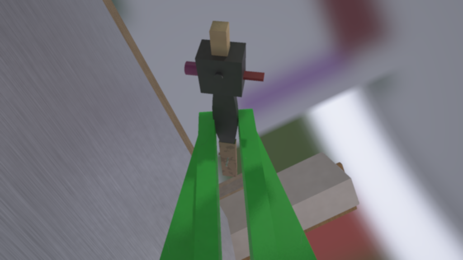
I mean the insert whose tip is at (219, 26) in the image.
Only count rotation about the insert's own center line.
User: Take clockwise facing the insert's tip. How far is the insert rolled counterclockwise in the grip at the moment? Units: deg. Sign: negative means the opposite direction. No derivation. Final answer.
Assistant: -13

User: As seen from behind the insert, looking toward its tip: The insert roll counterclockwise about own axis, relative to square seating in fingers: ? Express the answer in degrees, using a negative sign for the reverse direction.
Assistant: 13

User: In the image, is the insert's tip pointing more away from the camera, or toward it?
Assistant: toward

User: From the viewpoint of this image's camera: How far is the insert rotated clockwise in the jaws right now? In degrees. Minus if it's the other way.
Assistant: 13

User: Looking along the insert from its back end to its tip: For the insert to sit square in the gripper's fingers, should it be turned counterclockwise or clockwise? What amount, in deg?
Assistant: clockwise, 13 degrees
